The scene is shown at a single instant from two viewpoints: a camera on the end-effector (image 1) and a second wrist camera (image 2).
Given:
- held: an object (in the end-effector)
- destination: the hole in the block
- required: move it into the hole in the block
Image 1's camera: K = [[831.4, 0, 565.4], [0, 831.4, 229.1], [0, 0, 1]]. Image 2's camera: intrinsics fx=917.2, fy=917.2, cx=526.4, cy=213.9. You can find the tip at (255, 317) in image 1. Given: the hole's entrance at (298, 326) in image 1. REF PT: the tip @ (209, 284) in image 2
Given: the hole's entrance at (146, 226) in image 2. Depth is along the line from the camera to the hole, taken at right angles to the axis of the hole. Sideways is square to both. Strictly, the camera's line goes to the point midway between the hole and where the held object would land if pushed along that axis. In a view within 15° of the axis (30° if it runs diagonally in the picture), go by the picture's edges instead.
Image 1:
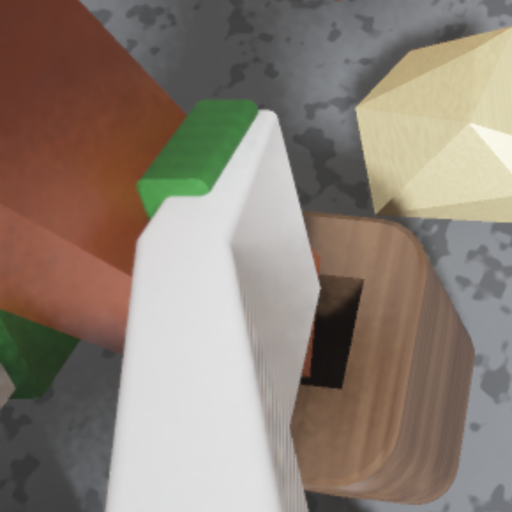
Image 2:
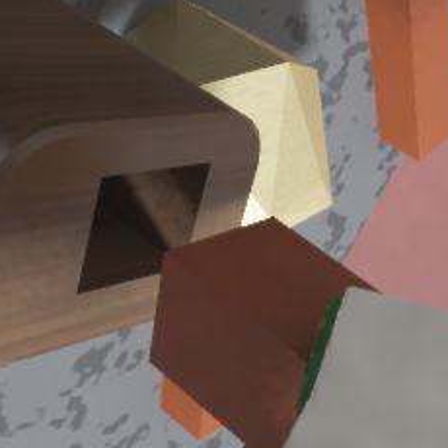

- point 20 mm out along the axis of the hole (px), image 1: (254, 293)
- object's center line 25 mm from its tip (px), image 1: (180, 267)
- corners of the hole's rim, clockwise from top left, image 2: (101, 177), (211, 162), (183, 267), (76, 294)
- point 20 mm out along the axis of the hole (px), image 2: (240, 295)
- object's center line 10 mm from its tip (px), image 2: (259, 323)
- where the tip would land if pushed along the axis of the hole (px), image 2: (131, 226)
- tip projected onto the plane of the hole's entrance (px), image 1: (291, 342)
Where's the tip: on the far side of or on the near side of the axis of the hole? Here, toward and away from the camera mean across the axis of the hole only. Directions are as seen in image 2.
near side
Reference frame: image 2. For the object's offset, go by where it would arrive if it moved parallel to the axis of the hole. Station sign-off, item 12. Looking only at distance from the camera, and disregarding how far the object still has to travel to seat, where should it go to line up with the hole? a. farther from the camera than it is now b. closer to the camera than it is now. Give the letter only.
a
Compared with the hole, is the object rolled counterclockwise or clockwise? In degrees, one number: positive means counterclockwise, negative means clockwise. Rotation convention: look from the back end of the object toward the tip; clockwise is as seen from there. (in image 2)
+7
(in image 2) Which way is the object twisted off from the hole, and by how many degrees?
Counterclockwise, 7°
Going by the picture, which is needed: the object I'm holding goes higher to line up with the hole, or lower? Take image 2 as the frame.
higher
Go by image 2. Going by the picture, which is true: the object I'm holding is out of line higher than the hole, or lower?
lower
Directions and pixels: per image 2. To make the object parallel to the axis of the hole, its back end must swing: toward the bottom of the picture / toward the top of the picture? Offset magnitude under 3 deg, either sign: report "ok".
ok
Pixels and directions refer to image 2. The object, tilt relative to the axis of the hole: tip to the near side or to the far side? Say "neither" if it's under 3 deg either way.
neither
